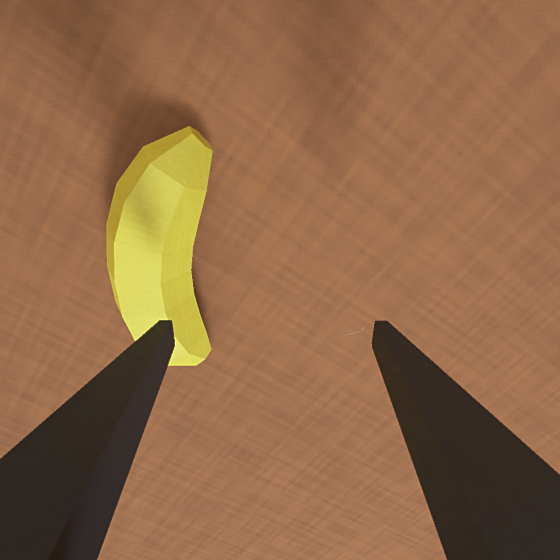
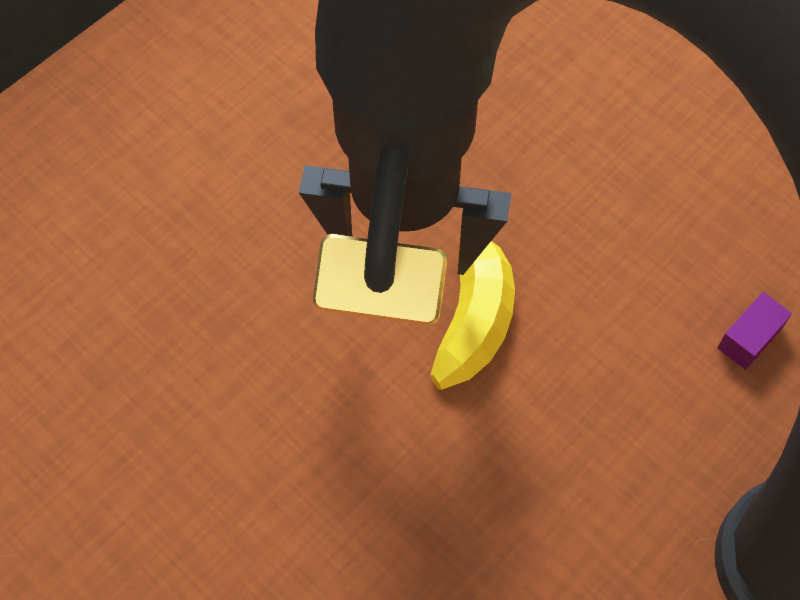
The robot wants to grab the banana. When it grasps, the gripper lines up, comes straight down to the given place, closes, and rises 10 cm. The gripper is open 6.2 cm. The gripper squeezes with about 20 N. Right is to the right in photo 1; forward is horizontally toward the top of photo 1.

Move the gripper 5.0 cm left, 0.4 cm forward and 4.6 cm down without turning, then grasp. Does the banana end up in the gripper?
Yes.

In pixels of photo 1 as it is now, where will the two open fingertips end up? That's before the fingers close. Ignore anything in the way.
[78, 263] and [228, 264]

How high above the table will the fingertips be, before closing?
0.7 cm

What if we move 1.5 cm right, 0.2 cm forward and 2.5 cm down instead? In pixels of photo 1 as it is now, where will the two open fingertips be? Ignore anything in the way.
[229, 290] and [397, 290]

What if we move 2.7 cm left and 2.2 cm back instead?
[99, 387] and [284, 387]

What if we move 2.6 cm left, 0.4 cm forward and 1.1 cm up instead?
[70, 341] and [293, 342]

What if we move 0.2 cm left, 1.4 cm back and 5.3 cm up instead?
[107, 535] and [415, 533]
